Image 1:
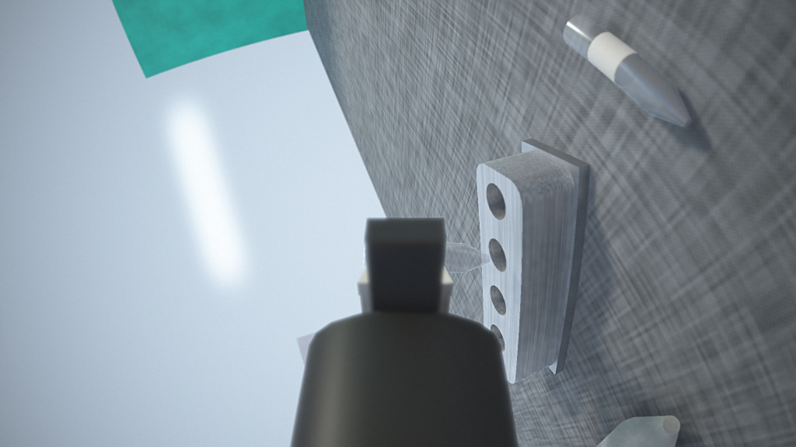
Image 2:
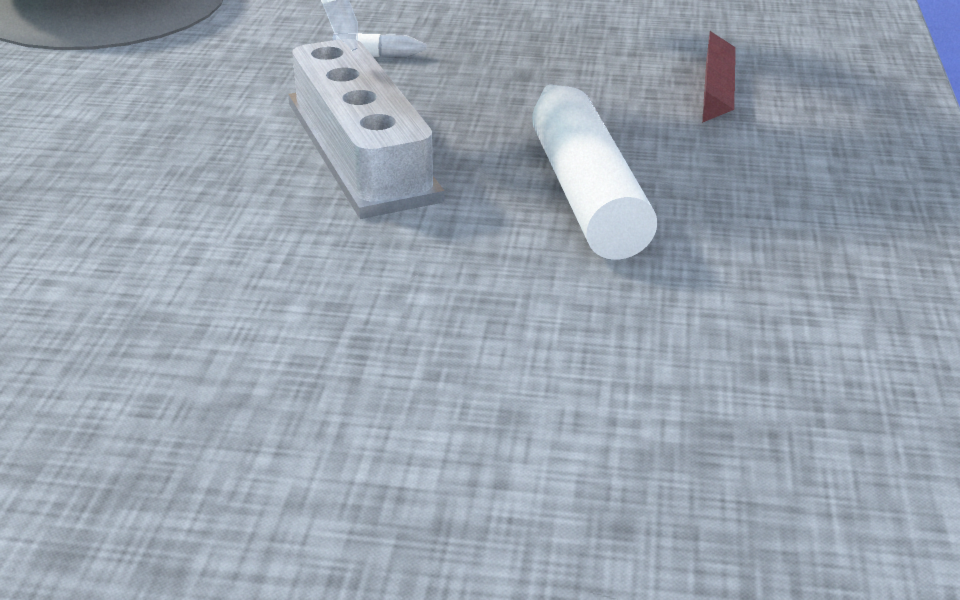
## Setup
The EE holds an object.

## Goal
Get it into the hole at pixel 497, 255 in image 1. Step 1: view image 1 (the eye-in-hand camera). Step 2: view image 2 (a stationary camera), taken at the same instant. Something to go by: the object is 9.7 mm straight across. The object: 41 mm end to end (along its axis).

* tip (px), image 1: [488, 259]
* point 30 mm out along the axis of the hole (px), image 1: [419, 282]
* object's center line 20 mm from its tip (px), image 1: [429, 256]
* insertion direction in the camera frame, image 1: [0.94, -0.28, 0.20]
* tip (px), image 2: [354, 49]
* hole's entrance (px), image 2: [342, 74]
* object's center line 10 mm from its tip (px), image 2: [344, 24]
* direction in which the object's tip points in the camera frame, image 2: [0.32, 0.85, 0.42]
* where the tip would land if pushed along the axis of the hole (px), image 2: [355, 66]
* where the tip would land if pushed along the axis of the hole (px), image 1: [506, 252]

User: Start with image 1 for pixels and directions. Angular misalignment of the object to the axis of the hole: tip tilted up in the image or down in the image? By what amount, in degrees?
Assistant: 21 degrees down

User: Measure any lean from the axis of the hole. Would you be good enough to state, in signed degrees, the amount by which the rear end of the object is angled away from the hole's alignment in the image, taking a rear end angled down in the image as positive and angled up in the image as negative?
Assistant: -21°

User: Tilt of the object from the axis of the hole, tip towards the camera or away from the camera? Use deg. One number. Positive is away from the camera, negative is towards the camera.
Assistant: -2

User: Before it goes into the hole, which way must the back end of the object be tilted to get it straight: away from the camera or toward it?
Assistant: The back end must be tilted 2° toward the camera.

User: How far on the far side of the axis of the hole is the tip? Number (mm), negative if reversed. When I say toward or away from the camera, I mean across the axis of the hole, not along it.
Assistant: -8

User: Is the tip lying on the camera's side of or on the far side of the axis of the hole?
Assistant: camera's side
